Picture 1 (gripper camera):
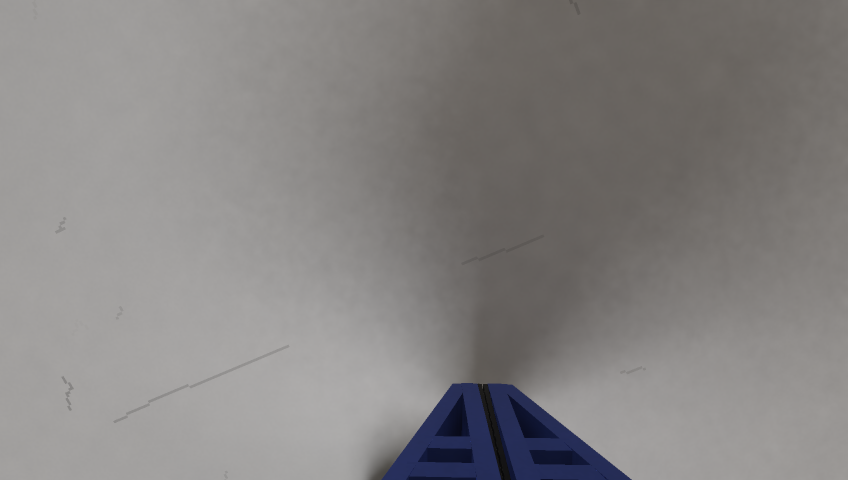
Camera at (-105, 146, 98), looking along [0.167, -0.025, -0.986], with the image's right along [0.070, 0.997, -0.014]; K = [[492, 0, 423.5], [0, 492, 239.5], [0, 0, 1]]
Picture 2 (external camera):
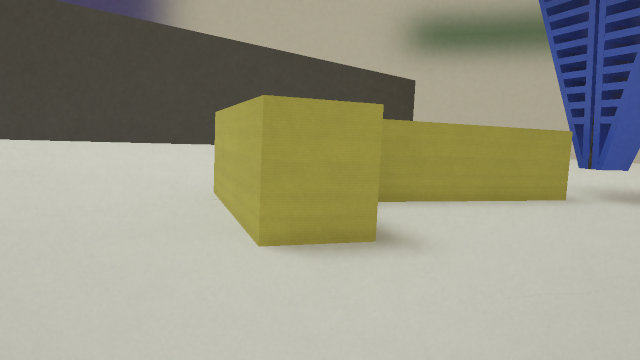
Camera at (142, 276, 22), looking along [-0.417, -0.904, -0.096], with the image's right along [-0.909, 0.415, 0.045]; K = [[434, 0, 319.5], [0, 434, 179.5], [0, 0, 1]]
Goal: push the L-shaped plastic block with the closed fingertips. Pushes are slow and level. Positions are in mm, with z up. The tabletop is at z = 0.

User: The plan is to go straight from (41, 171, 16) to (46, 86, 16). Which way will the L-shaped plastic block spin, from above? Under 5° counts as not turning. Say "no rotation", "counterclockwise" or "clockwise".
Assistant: counterclockwise
